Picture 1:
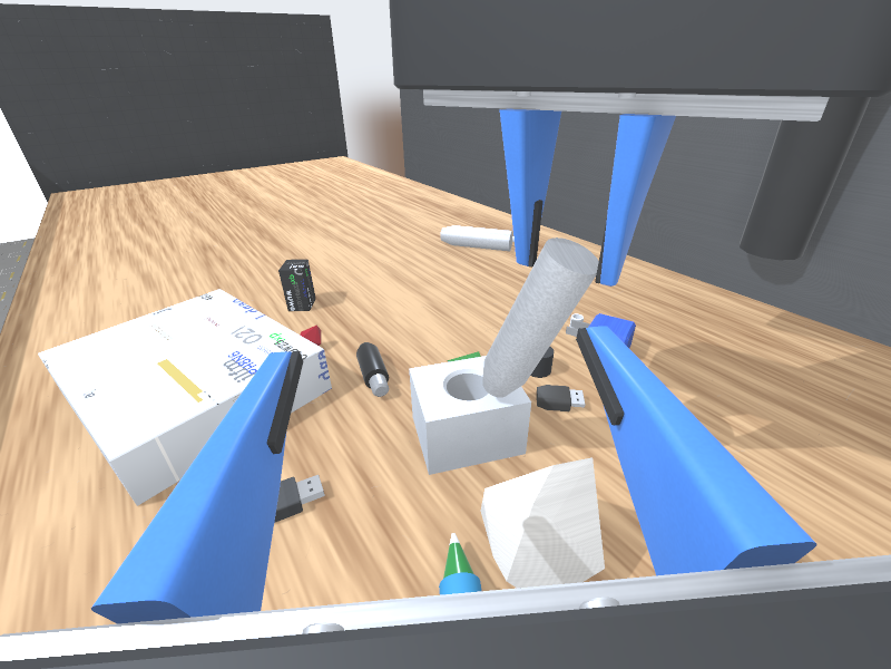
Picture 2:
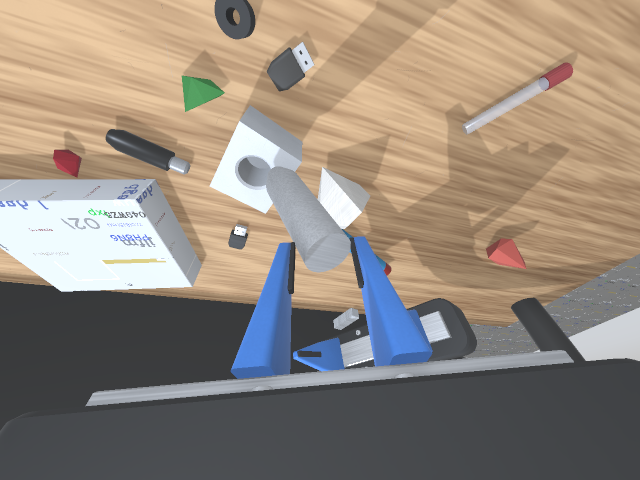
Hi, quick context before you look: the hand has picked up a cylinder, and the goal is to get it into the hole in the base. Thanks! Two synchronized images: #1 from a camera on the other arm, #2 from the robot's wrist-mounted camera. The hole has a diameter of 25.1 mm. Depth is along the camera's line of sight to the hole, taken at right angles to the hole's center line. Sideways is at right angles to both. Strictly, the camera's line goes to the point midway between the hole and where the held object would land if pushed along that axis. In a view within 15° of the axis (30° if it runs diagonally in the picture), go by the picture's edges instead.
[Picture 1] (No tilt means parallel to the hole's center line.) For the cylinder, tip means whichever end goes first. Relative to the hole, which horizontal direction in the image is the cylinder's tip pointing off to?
Left
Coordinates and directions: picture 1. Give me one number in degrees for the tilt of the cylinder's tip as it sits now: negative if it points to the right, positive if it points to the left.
+18°
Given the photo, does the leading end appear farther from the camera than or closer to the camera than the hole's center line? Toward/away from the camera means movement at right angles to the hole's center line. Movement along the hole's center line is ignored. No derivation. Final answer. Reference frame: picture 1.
closer
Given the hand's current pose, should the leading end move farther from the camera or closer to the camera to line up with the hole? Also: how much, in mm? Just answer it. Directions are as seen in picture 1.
farther, 9 mm
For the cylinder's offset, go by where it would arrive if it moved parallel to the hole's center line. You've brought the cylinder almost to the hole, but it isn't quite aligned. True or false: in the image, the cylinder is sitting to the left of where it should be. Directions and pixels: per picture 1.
False
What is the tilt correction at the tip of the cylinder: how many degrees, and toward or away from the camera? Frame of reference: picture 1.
11° toward the camera
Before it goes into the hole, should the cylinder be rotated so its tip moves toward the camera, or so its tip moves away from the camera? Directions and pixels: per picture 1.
It should be rotated so its tip moves toward the camera.
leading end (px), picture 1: [496, 385]
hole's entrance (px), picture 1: [468, 383]
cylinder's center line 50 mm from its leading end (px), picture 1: [534, 320]
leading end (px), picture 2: [277, 176]
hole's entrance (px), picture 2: [254, 173]
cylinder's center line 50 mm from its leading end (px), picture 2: [301, 212]
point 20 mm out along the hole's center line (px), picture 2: [250, 187]
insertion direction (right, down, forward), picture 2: [-0.07, -0.69, 0.72]
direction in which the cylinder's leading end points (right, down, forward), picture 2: [-0.42, -0.61, 0.67]
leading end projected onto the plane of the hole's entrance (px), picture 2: [278, 171]
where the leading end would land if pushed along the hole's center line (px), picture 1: [495, 395]
